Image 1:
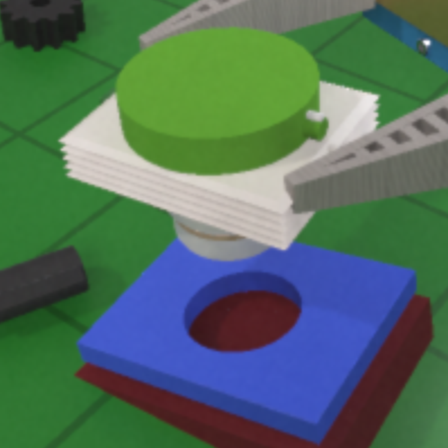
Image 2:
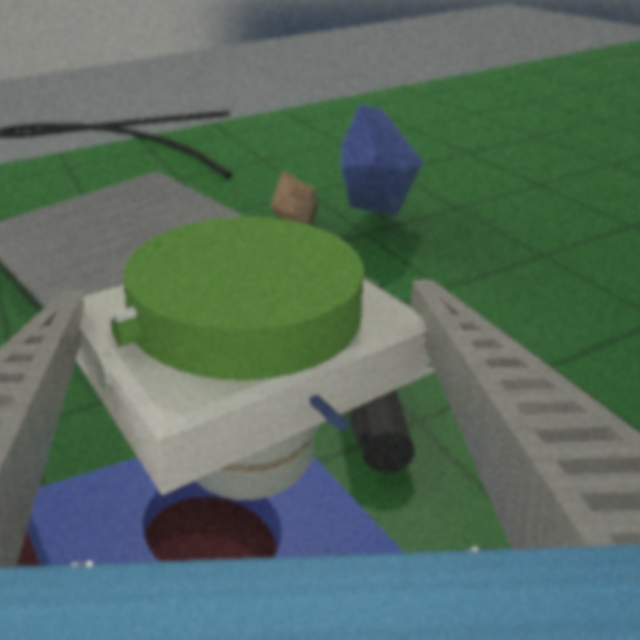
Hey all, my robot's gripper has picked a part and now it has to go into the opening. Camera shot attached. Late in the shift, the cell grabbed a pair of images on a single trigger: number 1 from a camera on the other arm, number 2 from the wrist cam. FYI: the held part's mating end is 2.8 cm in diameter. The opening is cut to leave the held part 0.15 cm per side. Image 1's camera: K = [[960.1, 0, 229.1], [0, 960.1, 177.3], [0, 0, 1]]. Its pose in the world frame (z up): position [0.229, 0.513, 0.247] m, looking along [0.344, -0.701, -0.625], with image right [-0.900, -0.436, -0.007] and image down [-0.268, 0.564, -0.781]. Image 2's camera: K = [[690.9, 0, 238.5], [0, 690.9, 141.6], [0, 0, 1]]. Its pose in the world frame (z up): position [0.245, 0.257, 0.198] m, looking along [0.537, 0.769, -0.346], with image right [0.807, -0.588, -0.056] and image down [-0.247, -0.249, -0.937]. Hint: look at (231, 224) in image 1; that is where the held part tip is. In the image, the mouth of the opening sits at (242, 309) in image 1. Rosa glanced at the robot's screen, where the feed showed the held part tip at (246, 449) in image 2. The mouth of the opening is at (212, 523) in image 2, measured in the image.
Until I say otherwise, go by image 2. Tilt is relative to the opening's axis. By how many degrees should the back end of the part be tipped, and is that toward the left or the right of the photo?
7°, toward the right.
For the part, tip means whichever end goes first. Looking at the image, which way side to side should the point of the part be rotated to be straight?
Left
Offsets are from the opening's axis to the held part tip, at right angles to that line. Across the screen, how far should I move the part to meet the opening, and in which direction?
5.5 mm to the left
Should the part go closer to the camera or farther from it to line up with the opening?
Farther
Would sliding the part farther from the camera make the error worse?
No
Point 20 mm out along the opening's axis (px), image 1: (229, 248)
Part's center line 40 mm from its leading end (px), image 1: (217, 90)
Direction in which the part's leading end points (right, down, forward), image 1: [0.07, 0.78, 0.62]
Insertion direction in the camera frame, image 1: [0.16, 0.83, 0.54]
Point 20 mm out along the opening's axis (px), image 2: (220, 447)
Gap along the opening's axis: 22.8 mm
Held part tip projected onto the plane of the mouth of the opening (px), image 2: (235, 538)
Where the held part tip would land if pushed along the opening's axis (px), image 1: (245, 293)
